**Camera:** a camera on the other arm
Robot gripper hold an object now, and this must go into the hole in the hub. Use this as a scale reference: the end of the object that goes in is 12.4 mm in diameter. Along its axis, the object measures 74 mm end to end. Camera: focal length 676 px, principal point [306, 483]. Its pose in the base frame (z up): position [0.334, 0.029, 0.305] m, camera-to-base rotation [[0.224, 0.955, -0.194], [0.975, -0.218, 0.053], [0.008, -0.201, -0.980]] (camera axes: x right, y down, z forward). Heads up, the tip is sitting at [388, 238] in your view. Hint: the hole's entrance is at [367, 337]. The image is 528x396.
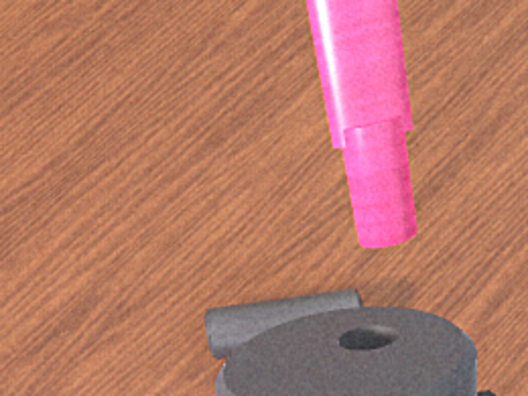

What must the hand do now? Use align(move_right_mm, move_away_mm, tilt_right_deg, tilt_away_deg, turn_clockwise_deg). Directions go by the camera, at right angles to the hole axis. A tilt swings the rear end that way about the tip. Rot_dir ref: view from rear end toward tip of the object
align(-6.2, -13.2, 4, 0, 0)
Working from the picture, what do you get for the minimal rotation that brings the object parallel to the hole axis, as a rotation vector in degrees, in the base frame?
[-3, 1, -3]
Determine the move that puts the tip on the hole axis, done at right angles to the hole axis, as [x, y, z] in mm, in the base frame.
[8.2, -9.0, 8.1]
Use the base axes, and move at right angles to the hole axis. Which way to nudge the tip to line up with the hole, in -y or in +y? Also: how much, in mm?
9.0 mm -y
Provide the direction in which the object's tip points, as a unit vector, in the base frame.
[0.71, 0.07, -0.70]
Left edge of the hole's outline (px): [337, 341]
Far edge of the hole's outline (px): [367, 326]
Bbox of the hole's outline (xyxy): [337, 325, 398, 350]
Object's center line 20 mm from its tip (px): [372, 134]
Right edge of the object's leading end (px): [416, 232]
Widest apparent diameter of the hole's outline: 61 px
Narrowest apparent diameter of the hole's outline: 24 px
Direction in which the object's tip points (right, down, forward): [0.22, 0.81, 0.55]
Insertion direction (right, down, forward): [0.15, 0.81, 0.56]
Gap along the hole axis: 16.0 mm
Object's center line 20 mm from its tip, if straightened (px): [379, 133]
